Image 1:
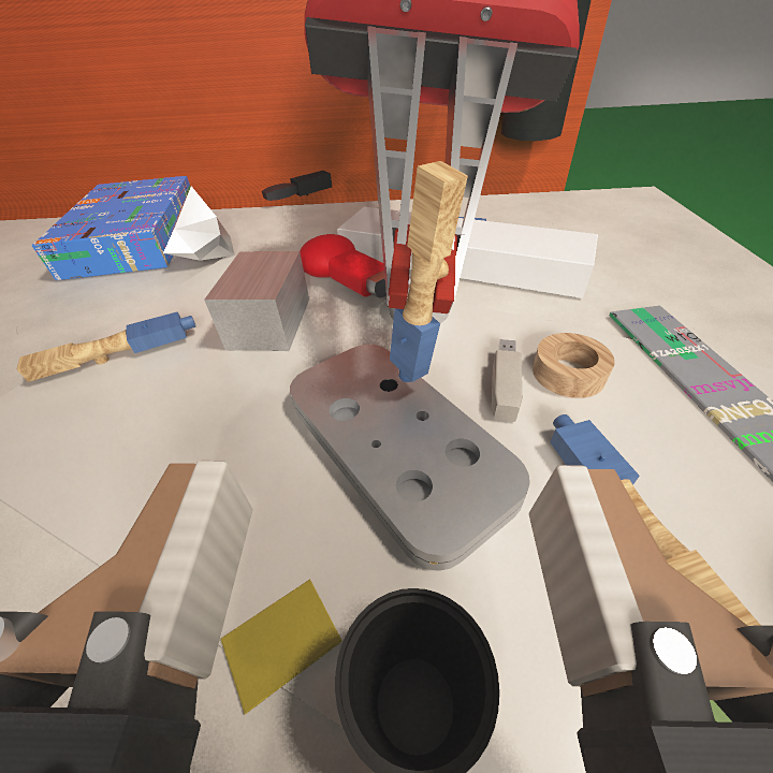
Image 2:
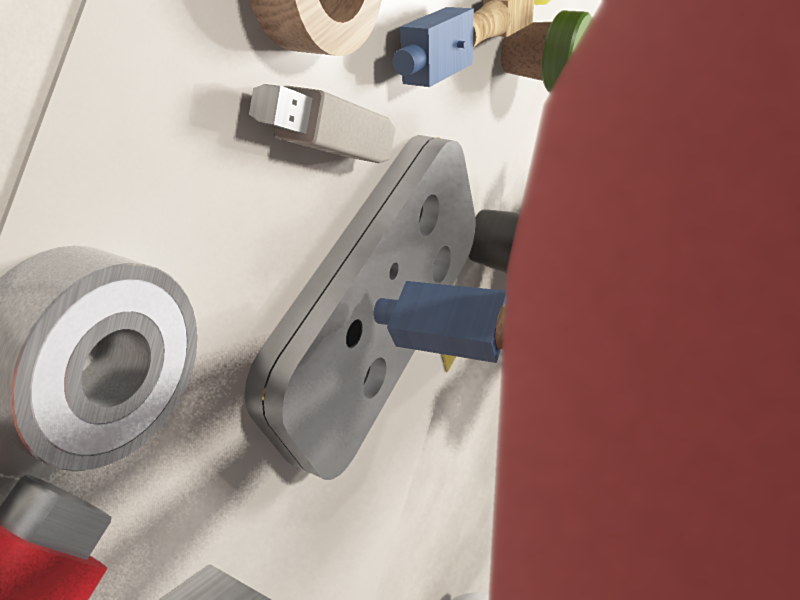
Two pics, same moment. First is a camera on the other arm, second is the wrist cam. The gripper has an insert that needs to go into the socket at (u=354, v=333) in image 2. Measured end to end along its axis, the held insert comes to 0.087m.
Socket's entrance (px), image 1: (388, 385)
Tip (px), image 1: (406, 376)
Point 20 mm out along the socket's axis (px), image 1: (386, 351)
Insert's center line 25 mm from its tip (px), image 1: (414, 335)
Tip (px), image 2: (379, 310)
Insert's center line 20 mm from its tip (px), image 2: (447, 319)
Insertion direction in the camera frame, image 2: [-0.86, -0.25, 0.44]
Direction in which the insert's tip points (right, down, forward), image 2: [-0.91, -0.11, 0.40]
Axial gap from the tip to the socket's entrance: 6 mm
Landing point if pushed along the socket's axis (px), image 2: (359, 304)
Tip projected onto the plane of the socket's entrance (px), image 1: (406, 386)
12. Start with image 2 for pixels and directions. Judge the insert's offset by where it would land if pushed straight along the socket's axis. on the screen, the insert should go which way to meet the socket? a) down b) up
a
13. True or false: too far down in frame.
False
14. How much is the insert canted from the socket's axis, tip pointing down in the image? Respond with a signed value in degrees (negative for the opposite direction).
8.6
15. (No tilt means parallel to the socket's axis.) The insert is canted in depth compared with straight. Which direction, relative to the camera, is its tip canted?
Toward the camera
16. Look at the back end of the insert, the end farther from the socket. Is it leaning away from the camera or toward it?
Away
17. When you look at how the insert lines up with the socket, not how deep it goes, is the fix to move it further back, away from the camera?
Yes
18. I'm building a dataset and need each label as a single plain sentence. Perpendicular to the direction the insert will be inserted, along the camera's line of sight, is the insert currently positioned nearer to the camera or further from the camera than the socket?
It is positioned nearer to the camera.
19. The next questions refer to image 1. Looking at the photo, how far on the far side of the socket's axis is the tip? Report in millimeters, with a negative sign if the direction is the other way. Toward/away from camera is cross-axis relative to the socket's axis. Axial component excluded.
-2
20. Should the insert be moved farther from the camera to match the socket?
Yes
